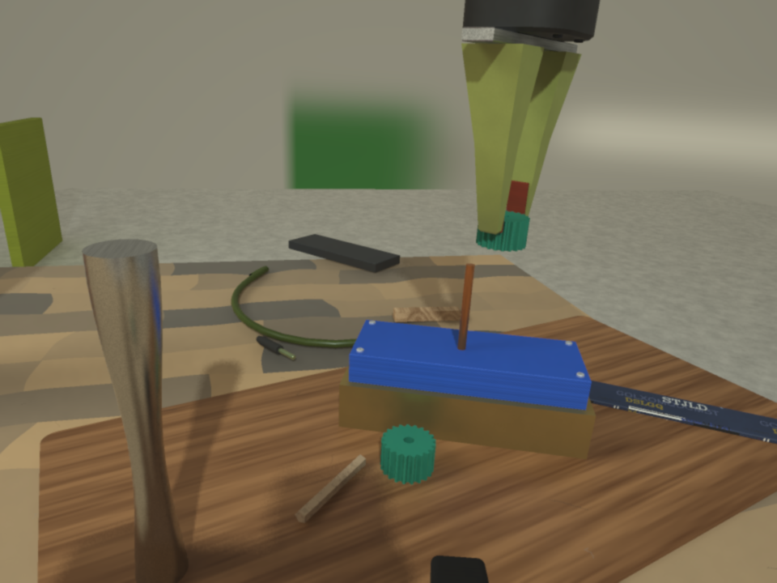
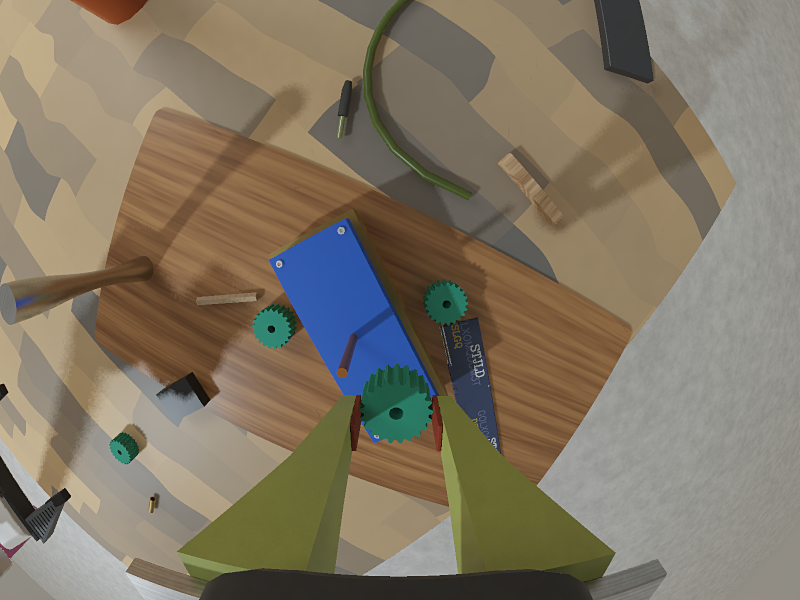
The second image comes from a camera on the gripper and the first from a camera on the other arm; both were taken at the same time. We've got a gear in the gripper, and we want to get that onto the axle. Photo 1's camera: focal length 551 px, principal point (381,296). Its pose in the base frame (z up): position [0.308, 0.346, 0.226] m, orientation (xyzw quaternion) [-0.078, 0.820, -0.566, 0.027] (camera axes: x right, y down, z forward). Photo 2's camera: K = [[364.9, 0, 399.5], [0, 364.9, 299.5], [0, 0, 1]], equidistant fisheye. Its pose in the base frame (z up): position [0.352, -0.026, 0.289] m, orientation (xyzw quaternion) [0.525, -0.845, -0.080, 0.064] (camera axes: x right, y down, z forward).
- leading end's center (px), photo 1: (500,244)
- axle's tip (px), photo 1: (470,264)
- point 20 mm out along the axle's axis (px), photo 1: (473,232)
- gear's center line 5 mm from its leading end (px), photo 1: (501,236)
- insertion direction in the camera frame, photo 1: [-0.04, 0.93, 0.36]
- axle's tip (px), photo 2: (342,373)
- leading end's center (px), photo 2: (396,394)
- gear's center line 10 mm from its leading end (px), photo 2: (396,404)
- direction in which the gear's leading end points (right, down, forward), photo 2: [-0.01, -0.21, 0.98]
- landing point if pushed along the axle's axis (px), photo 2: (396,386)
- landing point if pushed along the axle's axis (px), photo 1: (498,257)

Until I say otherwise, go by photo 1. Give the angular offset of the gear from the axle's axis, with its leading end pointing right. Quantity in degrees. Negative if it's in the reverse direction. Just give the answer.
0

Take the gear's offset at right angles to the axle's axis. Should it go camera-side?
Yes.

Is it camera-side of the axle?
No.

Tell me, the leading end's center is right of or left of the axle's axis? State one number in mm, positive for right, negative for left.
+17

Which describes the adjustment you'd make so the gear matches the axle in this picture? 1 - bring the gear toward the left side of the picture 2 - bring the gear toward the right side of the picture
1
